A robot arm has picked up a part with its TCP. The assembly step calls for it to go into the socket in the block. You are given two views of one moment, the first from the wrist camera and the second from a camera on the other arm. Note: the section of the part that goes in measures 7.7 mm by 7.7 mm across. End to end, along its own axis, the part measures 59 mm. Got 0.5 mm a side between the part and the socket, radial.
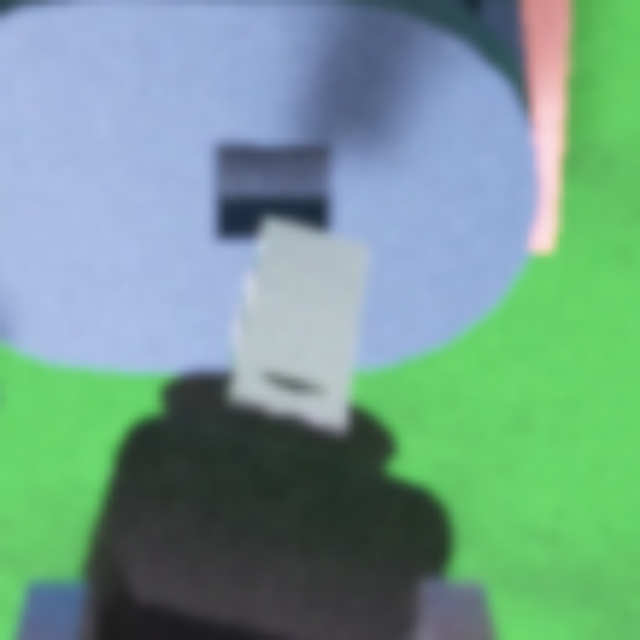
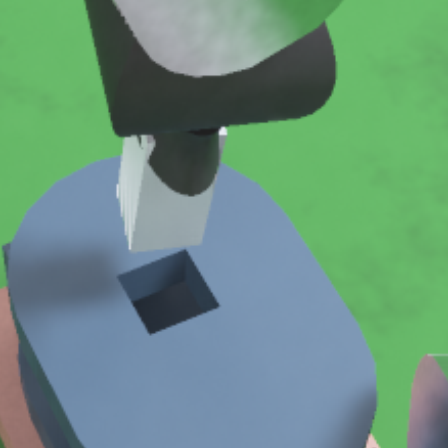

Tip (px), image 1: [305, 269]
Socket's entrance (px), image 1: [272, 193]
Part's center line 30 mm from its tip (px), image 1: [255, 556]
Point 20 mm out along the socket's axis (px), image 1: [266, 348]
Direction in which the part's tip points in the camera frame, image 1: [0.12, -0.68, 0.73]
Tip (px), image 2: [158, 220]
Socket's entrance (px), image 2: [168, 291]
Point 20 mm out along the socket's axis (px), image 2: [170, 180]
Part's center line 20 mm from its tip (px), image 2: [179, 105]
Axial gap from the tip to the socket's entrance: 10.3 mm
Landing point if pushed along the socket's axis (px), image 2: [157, 274]
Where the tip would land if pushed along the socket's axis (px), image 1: [306, 193]
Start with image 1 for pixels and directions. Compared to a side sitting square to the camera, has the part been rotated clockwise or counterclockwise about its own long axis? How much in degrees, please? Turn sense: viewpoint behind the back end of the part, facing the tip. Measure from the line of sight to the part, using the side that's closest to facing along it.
Clockwise, 7 degrees
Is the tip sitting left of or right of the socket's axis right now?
Right
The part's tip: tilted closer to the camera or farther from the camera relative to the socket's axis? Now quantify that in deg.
Closer, 4 degrees
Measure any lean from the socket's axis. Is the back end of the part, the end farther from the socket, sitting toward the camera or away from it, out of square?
Away from it
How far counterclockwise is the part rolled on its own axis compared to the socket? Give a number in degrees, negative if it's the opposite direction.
-14
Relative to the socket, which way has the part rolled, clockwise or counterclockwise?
Clockwise
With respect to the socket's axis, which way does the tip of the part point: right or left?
Right
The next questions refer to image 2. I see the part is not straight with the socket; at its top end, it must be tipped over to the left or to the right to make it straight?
It must be tipped to the left.
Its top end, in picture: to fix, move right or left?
left
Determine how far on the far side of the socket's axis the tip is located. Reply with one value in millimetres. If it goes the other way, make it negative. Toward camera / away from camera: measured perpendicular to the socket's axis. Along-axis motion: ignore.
2.2
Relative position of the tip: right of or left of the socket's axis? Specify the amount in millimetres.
Left, 1.2 mm
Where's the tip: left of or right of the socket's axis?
Left
